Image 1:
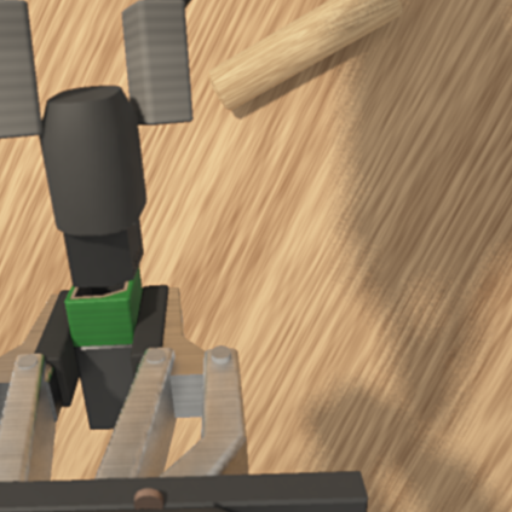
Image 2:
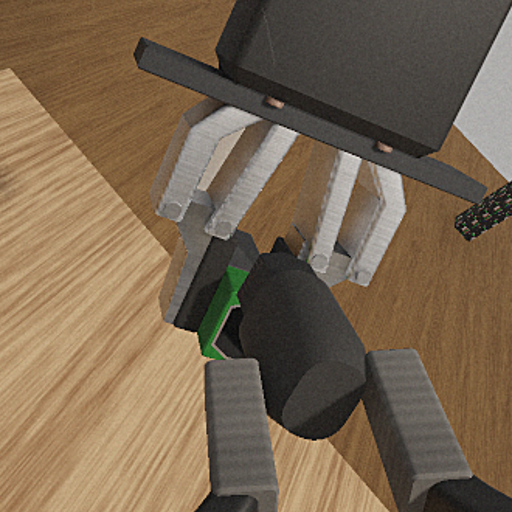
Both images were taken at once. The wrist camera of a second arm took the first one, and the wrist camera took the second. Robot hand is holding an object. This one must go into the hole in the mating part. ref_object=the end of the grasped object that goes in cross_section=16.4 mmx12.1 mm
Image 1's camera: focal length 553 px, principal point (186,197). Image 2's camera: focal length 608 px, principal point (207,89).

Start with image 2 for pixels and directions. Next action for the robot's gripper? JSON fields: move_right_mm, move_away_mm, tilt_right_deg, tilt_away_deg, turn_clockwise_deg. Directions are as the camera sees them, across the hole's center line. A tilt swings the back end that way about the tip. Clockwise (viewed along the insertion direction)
{"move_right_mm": -10.6, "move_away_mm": 23.0, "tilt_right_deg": 0, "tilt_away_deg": 0, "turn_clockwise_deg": -4}

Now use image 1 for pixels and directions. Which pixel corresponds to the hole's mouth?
(103,279)

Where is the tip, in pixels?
(111,267)

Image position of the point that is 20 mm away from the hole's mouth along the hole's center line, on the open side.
(92,210)

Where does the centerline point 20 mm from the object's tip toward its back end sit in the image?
(98,179)

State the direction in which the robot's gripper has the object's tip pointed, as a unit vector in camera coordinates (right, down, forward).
[0.09, 0.93, 0.37]

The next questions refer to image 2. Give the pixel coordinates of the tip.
(270,282)

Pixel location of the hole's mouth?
(243,332)

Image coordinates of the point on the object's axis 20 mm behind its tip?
(295,337)

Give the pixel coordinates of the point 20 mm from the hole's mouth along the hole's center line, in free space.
(261,385)

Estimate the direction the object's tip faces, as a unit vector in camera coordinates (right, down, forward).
[-0.15, -0.25, 0.96]

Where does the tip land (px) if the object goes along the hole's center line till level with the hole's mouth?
(254,247)

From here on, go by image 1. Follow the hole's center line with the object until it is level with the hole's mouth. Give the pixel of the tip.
(121,331)
